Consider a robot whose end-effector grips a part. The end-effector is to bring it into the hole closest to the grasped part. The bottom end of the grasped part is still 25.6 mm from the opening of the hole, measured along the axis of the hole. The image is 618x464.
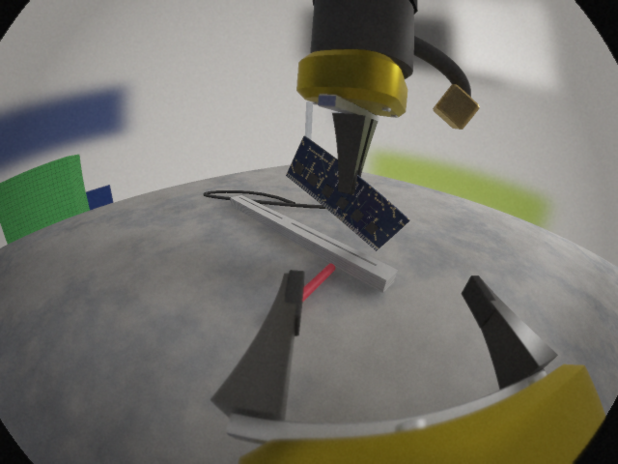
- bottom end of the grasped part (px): (330, 211)
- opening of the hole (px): (327, 241)
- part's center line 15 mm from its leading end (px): (340, 199)
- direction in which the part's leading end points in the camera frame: [-0.37, 0.57, 0.74]
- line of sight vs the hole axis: 62 degrees
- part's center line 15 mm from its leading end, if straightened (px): (332, 193)
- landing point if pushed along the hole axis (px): (327, 241)
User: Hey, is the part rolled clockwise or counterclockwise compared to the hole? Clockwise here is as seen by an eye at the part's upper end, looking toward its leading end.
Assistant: counterclockwise
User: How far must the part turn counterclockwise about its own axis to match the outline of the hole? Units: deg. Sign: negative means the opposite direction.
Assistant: -17
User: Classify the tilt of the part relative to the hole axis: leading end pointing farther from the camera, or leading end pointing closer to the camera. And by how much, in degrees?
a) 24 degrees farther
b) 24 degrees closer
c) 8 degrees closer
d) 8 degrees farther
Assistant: a
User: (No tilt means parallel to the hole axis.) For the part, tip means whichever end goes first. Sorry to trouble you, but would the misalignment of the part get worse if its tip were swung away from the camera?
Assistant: Yes
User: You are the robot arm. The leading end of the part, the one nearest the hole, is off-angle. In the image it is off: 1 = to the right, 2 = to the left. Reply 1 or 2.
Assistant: 2
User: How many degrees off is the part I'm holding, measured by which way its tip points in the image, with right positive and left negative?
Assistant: -23°
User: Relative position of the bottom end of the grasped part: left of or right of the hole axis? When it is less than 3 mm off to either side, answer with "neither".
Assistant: neither
